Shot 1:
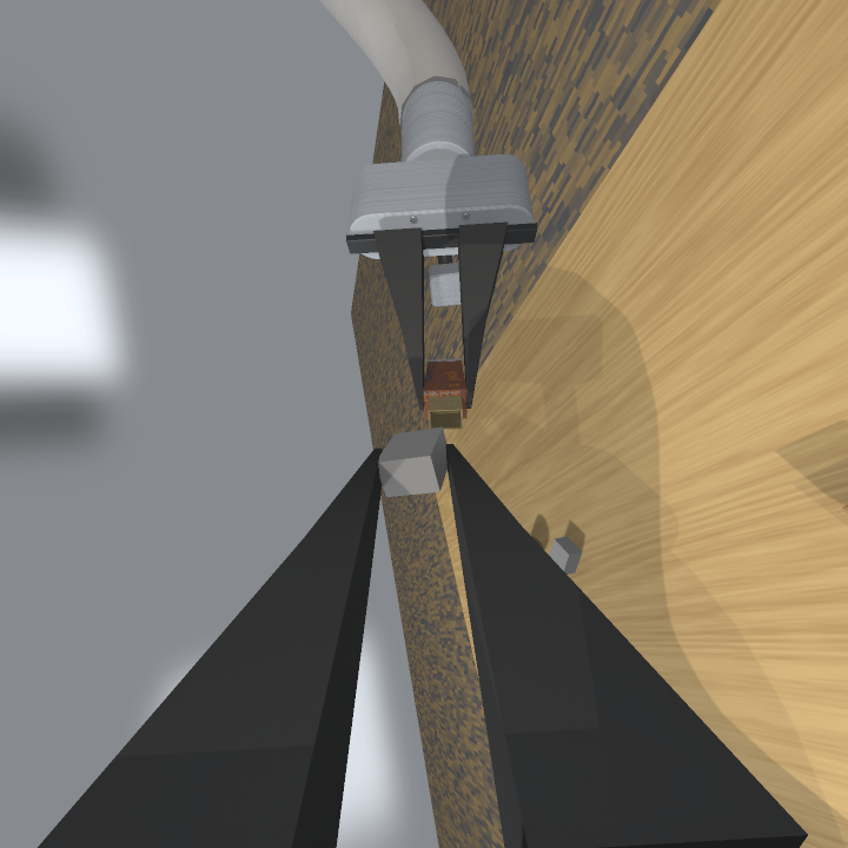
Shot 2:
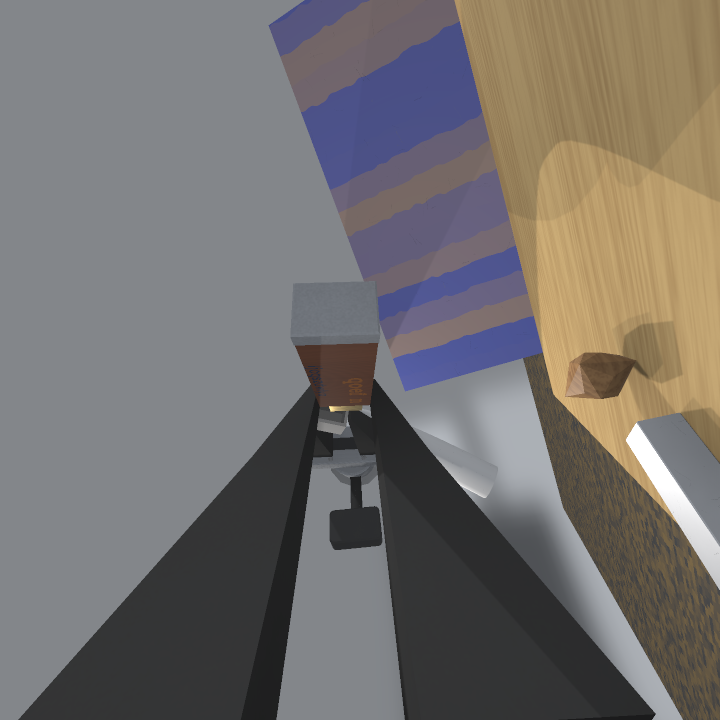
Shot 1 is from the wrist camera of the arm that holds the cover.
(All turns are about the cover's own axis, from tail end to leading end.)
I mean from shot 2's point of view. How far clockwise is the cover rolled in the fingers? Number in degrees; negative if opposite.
11.4
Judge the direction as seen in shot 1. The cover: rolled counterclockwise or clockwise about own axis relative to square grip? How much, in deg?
counterclockwise, 11.4 degrees
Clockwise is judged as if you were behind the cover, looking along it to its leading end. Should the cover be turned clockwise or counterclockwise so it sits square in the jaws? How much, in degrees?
clockwise, 11.4 degrees
